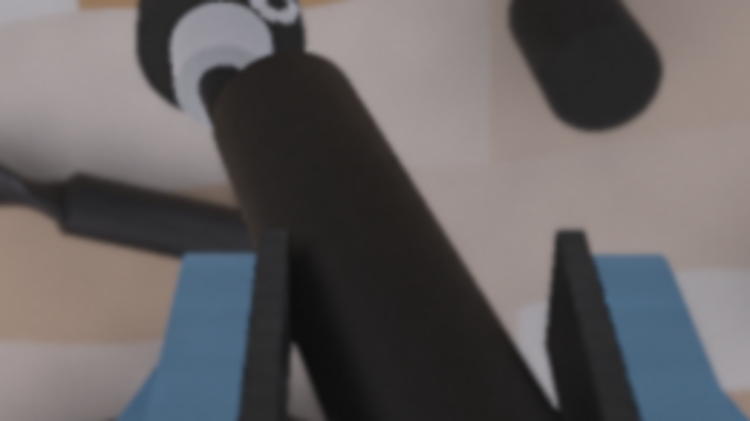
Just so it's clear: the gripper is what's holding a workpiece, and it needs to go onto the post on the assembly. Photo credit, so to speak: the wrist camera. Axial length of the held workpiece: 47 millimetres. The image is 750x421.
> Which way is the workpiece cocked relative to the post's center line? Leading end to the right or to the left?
left
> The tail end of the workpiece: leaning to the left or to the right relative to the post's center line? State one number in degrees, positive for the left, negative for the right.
-10
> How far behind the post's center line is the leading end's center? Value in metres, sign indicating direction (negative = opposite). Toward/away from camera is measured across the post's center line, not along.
-0.002
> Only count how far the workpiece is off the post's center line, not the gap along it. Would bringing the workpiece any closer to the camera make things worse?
Yes
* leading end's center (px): (284, 115)
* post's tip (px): (226, 117)
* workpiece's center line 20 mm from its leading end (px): (357, 259)
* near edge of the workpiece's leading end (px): (278, 50)
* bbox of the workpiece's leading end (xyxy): [211, 48, 355, 179]
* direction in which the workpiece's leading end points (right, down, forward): [-0.29, -0.48, 0.83]
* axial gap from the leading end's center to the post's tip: 0.005 m
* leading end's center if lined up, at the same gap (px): (227, 147)
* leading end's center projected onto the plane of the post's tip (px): (280, 87)
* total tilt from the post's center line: 10°
